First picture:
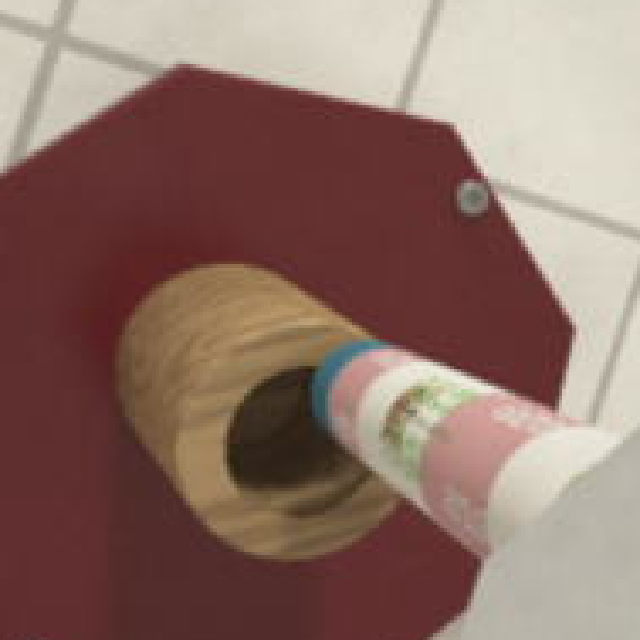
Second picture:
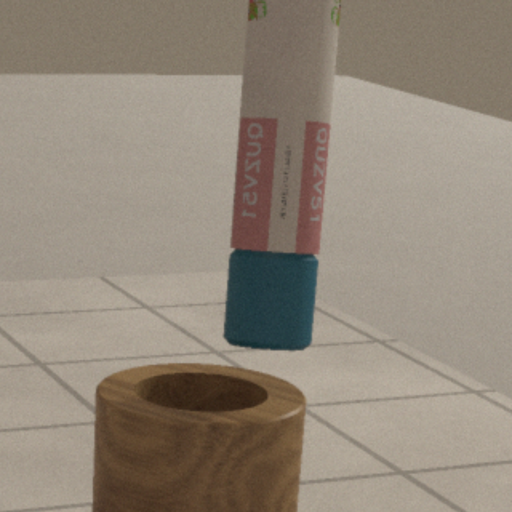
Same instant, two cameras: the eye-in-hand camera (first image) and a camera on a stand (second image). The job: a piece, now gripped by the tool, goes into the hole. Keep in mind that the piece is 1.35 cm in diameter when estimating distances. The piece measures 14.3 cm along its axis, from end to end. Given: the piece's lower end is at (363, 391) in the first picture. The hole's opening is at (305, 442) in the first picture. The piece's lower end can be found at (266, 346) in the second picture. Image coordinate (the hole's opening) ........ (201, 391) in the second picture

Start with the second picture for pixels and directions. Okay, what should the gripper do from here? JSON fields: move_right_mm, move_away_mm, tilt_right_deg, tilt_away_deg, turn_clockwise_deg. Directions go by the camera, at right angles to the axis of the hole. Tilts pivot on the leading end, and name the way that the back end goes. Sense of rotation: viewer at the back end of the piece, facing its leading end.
{"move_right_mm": -9.6, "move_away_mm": -1.6, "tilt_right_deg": -1, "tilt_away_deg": -11, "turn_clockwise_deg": 0}
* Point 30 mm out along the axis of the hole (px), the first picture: (376, 509)
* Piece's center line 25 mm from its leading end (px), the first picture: (403, 415)
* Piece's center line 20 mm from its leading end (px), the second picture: (277, 212)
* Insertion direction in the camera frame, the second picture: [-0.04, 0.91, 0.41]
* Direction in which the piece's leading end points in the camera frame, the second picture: [-0.07, 0.97, 0.24]
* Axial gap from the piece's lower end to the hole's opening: 7.2 mm
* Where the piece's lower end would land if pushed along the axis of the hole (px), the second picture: (263, 392)
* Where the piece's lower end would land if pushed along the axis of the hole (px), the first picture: (346, 379)
